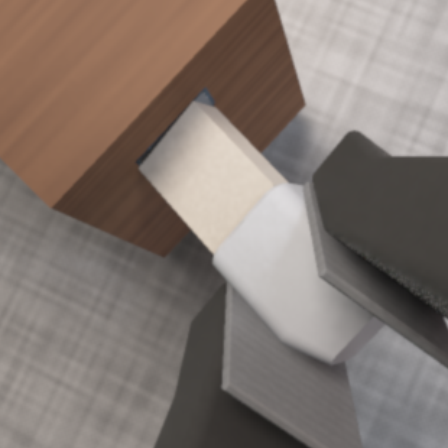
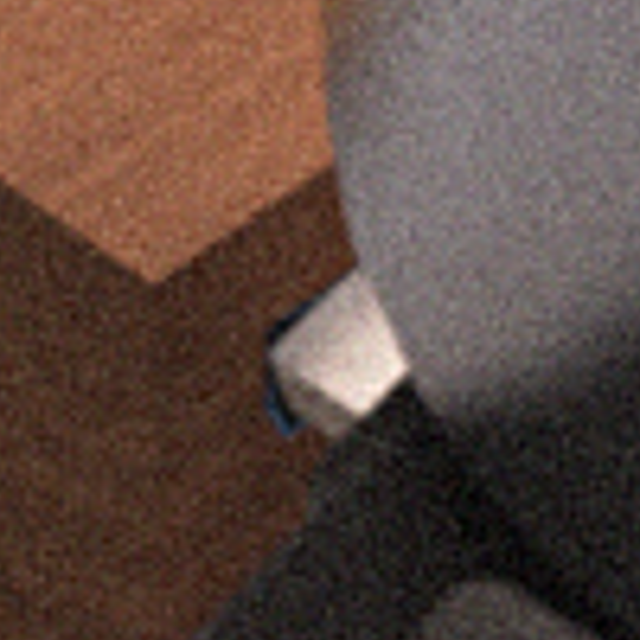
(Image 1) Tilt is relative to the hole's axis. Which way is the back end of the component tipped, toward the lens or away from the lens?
Toward the lens
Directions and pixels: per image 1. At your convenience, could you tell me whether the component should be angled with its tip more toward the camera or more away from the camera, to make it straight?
Toward
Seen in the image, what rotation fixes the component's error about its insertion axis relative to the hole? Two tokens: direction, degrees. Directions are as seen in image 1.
clockwise 17.1
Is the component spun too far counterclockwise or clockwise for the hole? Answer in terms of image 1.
Counterclockwise
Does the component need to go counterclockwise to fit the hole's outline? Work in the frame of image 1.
No
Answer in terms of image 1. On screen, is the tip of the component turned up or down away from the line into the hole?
up
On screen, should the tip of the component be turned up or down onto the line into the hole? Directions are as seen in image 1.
down
